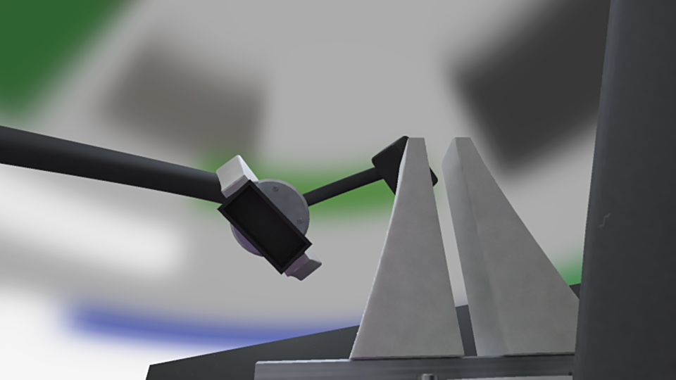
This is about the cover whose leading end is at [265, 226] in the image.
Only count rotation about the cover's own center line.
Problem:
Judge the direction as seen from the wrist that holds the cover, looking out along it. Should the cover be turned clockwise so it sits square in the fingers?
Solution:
No

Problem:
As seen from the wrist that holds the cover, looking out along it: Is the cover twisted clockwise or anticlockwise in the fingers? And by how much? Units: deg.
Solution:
6° clockwise
